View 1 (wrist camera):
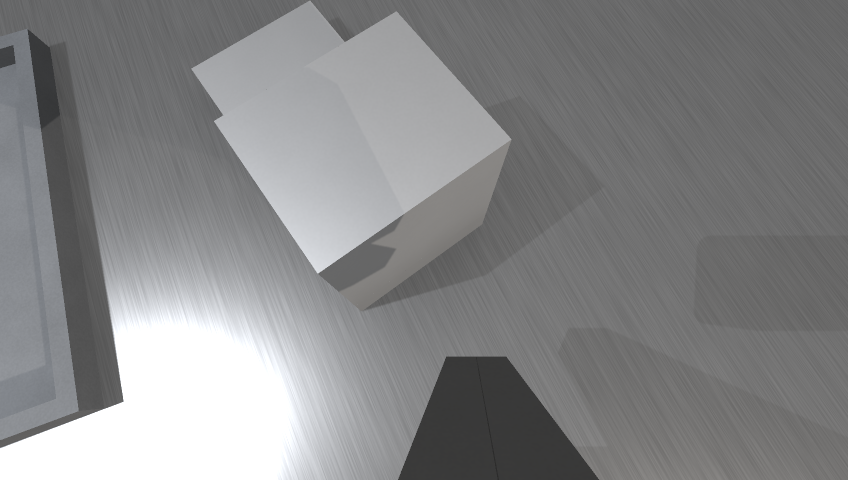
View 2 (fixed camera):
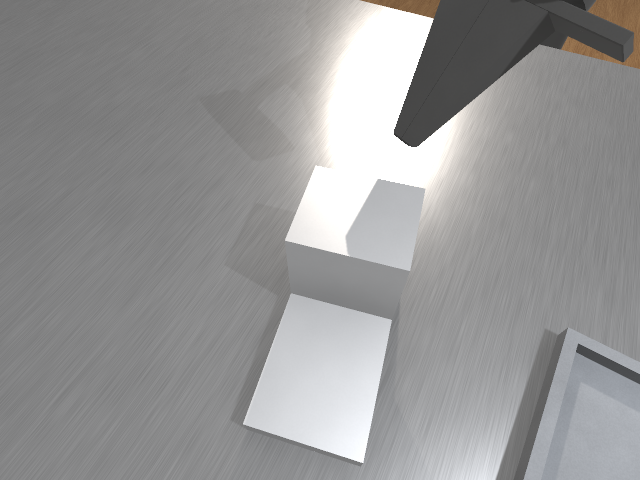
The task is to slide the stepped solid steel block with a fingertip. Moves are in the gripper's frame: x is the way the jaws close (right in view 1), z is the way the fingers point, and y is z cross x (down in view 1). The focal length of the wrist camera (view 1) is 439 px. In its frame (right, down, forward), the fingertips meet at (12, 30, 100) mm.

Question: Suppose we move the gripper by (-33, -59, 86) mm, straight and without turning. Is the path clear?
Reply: No
